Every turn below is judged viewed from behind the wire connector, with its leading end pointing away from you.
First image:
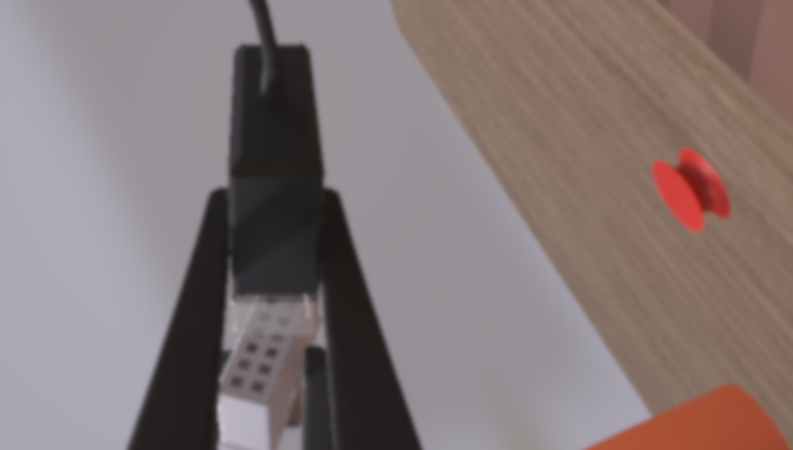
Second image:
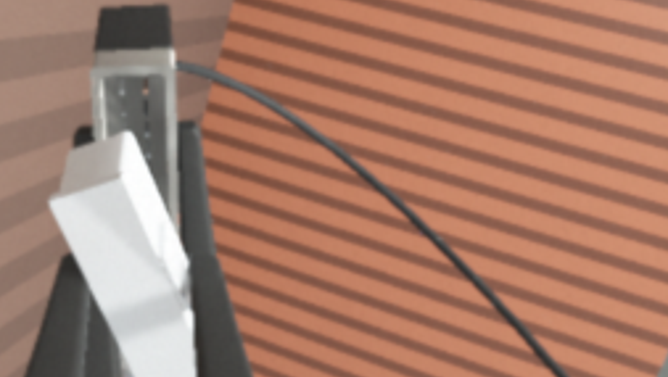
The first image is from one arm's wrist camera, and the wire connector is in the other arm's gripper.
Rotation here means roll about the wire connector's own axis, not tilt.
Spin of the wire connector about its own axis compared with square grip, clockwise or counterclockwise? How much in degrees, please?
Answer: Counterclockwise, 22°
